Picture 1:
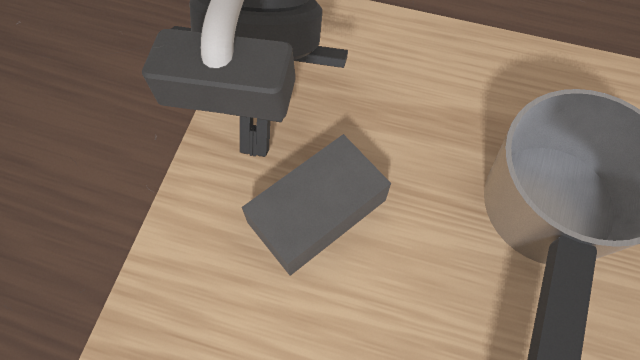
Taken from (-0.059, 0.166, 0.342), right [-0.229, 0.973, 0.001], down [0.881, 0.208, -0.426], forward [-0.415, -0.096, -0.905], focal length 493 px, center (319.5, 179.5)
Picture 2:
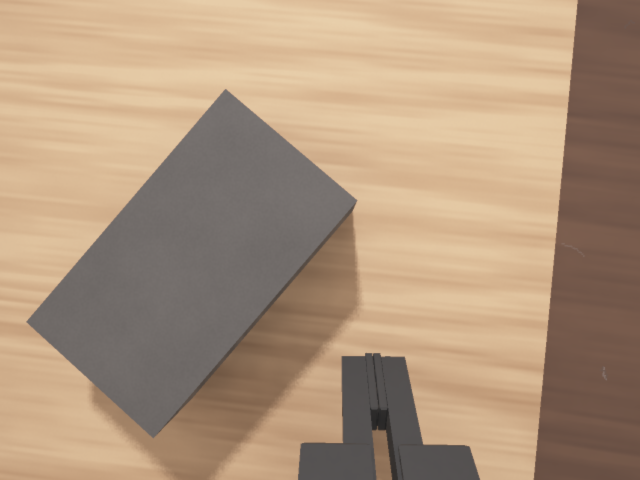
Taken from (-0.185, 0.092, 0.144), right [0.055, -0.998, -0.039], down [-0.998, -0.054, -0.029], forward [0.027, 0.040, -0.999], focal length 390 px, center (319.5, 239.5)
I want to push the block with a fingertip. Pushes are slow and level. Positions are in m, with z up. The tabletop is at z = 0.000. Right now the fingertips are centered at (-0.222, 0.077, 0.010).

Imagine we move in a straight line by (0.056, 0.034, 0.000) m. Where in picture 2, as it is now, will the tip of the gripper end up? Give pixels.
(281, 193)

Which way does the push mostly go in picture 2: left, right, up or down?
up

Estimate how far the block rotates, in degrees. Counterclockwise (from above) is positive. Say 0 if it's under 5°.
32

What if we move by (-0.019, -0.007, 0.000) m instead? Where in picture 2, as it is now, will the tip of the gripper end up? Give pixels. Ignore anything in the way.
(388, 422)

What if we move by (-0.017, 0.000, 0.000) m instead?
(369, 412)
